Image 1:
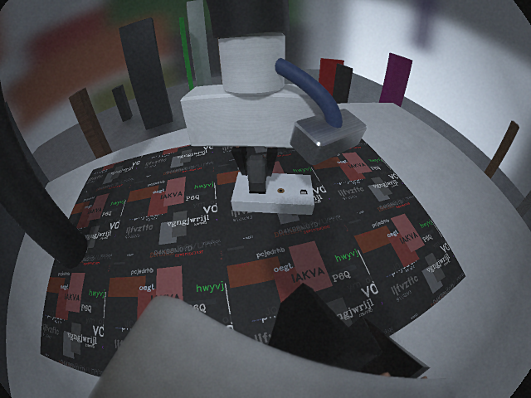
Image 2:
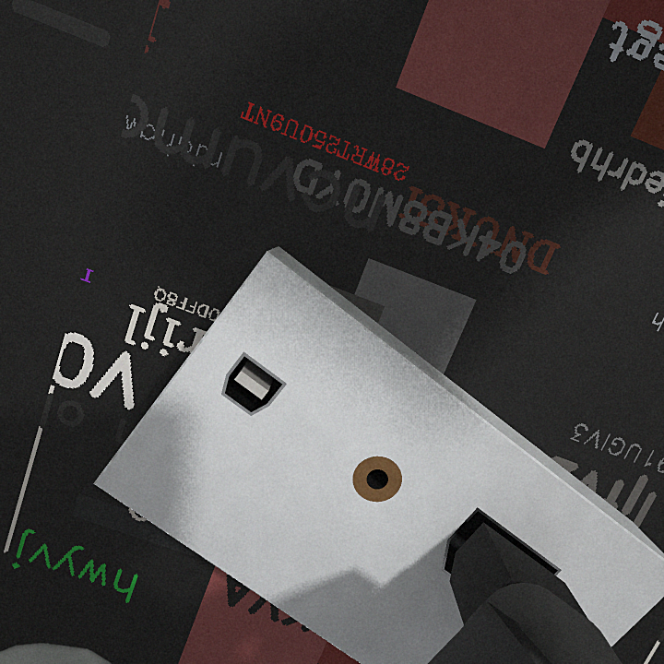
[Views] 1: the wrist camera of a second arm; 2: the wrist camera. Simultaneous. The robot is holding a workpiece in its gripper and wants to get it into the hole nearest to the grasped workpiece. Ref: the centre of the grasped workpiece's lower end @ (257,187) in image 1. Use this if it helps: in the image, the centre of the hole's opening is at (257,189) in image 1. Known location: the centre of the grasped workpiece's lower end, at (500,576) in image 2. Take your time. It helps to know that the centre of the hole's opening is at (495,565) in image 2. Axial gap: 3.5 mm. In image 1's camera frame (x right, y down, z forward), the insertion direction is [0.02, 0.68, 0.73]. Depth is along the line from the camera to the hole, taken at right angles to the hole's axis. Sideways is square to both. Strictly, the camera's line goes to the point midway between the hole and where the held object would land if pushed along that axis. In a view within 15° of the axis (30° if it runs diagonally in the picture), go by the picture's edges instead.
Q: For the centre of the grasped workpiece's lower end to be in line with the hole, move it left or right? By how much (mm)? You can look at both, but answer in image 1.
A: 0.0 mm
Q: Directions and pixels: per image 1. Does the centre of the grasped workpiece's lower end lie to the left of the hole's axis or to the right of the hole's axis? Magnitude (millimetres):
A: 0.0 mm
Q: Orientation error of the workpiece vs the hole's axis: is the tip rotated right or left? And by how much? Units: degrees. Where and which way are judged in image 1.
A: 0°
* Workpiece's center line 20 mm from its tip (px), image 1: (257,176)
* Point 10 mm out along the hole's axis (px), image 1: (257,184)
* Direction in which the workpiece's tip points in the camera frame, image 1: [0.03, 0.68, 0.73]
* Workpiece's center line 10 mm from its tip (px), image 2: (518,614)
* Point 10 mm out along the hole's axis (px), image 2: (511,600)
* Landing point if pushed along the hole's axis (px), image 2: (495,564)
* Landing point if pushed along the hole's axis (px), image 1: (257,189)
